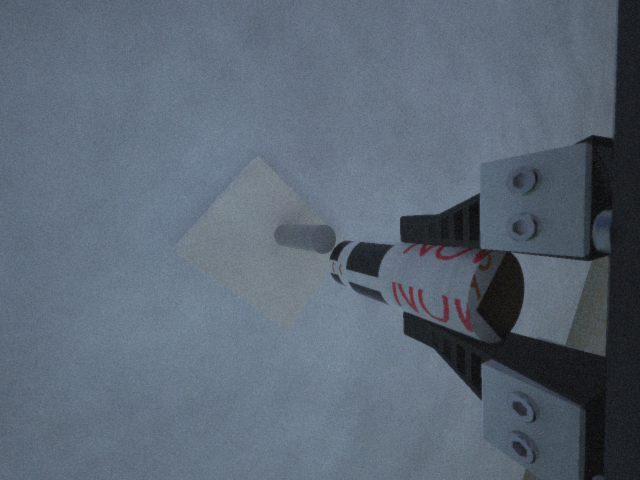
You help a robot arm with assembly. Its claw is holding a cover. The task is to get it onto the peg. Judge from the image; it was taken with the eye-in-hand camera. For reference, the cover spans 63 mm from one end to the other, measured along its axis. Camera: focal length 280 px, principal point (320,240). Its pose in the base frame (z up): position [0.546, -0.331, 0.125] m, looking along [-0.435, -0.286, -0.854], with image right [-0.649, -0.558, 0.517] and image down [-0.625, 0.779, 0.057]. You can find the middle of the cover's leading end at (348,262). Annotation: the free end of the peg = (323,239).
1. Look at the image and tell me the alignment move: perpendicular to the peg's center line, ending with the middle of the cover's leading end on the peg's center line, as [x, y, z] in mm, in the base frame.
[13.1, -1.8, 0.0]

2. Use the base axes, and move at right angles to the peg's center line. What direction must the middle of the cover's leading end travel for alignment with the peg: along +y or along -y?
-y

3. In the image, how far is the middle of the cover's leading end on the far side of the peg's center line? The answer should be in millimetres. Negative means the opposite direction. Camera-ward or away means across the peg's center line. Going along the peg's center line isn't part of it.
10.4

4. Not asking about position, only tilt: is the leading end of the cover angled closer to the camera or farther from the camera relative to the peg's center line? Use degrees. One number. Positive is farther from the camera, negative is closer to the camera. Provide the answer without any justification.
4

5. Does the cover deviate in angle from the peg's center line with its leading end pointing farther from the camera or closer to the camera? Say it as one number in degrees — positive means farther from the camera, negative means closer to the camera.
4

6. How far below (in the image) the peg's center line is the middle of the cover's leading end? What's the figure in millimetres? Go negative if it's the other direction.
8.2

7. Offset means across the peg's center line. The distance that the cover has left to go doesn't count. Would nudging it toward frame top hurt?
No

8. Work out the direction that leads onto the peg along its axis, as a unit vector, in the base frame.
[0.00, 0.00, -1.00]

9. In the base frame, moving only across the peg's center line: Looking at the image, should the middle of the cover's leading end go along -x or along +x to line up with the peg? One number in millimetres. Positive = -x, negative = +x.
-13.1
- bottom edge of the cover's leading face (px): (344,285)
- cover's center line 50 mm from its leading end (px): (450,285)
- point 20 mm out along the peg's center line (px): (352,242)
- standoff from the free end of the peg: 5.8 mm
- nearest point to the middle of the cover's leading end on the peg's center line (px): (331,240)
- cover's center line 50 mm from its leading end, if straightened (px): (458,285)
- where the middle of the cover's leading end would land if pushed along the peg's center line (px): (340,260)
